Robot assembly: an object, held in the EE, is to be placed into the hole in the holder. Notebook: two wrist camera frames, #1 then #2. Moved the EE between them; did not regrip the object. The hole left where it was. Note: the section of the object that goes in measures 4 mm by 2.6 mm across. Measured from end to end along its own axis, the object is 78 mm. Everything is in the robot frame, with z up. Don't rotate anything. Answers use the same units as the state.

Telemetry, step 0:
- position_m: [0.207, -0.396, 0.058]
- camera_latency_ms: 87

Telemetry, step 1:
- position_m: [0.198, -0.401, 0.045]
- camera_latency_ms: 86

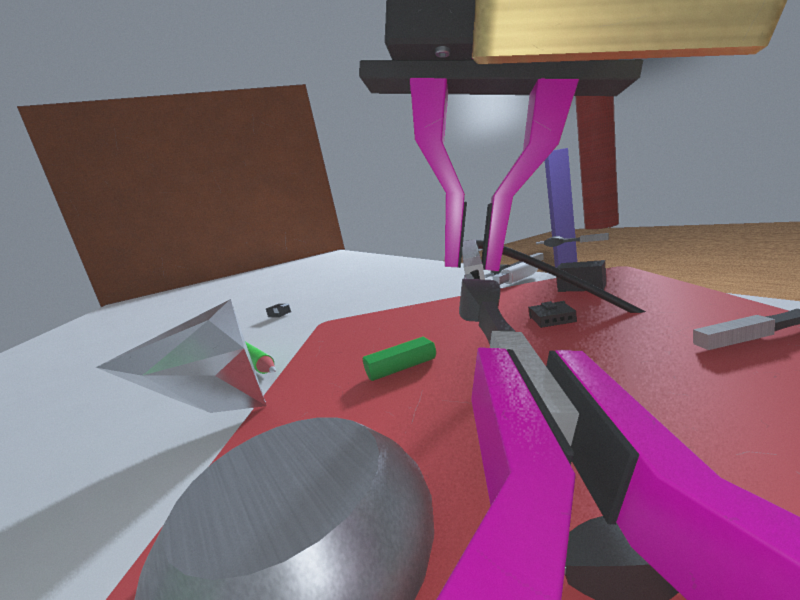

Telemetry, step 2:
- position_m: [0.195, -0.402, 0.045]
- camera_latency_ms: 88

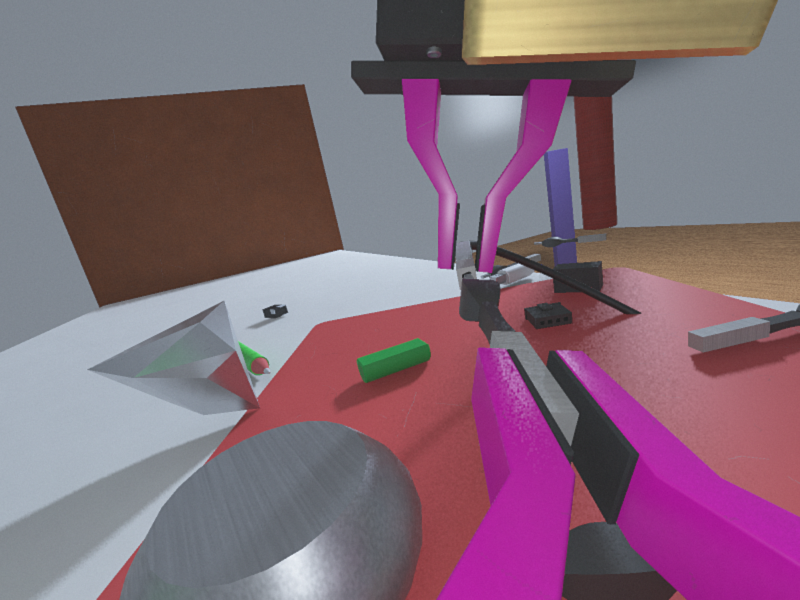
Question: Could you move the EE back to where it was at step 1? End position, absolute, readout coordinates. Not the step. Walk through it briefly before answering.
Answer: Now at [0.195, -0.402, 0.045]
Move by [0.003, 0.001, 0.000]
x: 0.195 + 0.003 = 0.198
y: -0.402 + 0.001 = -0.401
z: 0.045 + 0.000 = 0.045
=> [0.198, -0.401, 0.045]
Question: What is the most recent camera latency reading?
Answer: 88 ms
